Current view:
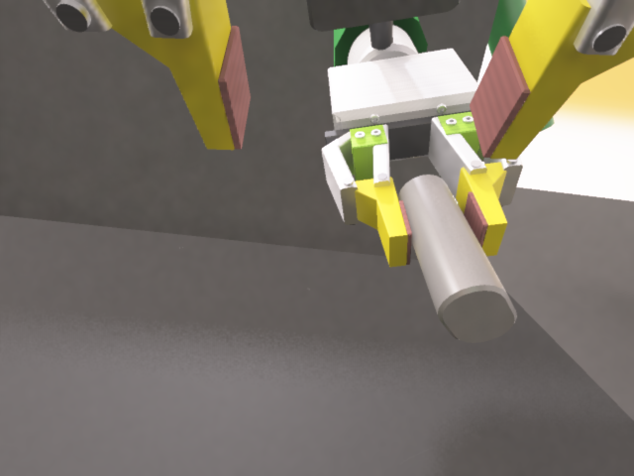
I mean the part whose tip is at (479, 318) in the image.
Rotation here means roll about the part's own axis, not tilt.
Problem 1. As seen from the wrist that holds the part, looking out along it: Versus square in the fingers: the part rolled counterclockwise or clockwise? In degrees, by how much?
clockwise, 26°
